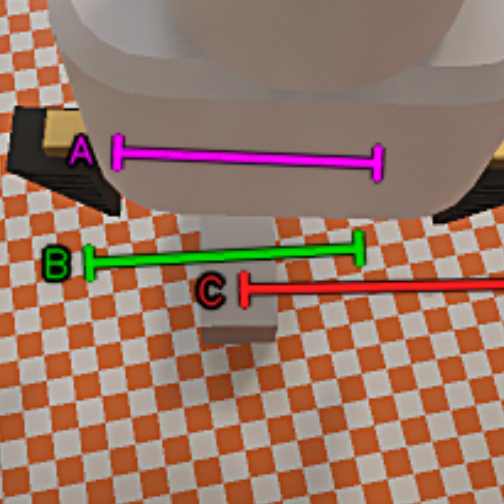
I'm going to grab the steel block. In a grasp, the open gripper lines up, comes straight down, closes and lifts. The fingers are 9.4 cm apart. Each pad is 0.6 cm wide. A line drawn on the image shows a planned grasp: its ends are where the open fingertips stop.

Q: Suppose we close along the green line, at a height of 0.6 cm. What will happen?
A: It's held firmly, and lifts cleanly.
